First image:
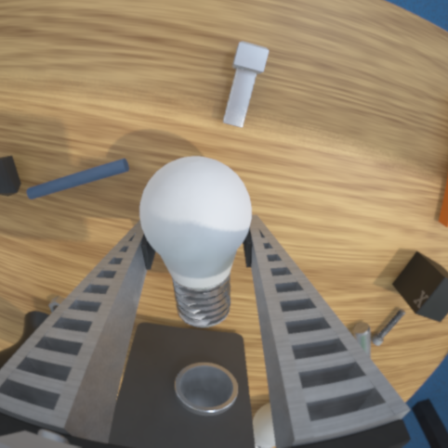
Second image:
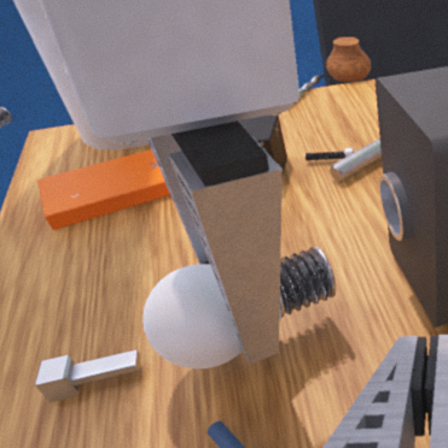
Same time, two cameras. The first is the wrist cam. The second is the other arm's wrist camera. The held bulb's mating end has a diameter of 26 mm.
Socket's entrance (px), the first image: (206, 385)
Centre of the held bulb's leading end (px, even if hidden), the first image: (204, 308)
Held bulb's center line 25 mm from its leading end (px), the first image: (200, 269)
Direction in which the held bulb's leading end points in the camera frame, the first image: [0.04, 0.94, 0.34]
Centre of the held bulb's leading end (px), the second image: (324, 271)
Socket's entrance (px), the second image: (390, 207)
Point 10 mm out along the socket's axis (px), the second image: (369, 213)
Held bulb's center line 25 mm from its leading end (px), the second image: (271, 291)
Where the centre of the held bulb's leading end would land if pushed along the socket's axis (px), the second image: (397, 251)
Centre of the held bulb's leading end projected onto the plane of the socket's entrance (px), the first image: (195, 353)
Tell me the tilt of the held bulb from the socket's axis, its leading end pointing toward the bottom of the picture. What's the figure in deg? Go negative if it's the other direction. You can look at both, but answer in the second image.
-3.7
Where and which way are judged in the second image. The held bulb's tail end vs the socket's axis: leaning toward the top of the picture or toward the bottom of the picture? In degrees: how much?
Down, 3.7 deg
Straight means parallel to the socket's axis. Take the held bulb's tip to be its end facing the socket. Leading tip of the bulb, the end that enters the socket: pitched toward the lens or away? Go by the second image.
Away
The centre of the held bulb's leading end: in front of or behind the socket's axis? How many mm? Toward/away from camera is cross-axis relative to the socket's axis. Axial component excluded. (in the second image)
Behind, 9.0 mm
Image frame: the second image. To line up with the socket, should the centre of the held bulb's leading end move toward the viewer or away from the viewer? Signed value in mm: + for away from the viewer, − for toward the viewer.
-9.0
